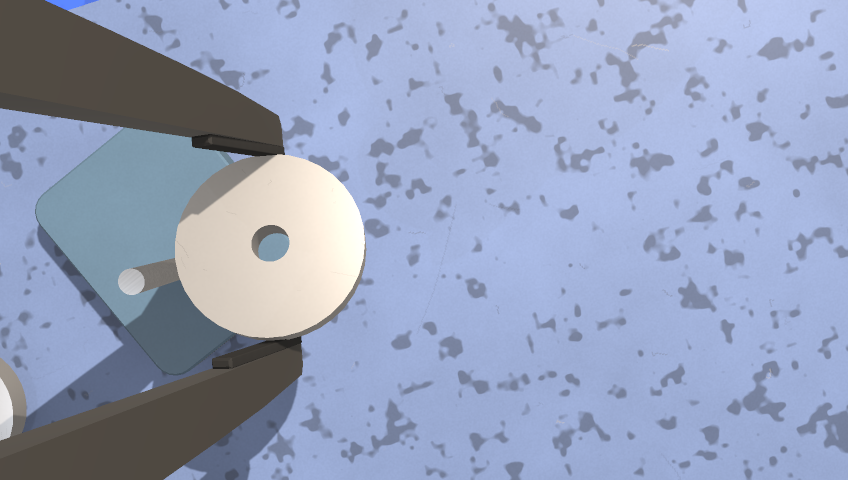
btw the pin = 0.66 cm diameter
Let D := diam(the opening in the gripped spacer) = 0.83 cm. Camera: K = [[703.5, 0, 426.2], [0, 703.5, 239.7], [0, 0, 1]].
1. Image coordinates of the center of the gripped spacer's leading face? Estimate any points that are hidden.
(276, 250)
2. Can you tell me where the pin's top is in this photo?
(131, 281)
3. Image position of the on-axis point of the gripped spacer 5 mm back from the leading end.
(272, 245)
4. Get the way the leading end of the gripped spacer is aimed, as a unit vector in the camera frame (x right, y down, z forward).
[-0.04, 0.23, 0.97]
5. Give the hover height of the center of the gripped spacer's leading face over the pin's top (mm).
13.9 mm
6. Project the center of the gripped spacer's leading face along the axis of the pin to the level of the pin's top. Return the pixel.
(288, 246)
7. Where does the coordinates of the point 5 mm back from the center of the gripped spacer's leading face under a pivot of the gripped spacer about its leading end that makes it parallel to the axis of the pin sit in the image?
(271, 252)
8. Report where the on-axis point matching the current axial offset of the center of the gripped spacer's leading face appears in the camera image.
(106, 288)
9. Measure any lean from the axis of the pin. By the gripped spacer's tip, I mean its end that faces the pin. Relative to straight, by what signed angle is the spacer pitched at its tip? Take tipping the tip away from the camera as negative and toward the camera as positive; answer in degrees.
-7°
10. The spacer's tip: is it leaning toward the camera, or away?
away
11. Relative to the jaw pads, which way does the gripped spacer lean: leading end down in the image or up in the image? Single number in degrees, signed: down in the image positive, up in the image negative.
13
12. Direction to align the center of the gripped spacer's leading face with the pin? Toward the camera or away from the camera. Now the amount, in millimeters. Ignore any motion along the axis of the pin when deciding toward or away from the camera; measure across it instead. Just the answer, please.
Away, 40.1 mm
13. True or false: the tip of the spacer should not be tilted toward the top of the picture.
False
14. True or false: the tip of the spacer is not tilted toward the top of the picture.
True
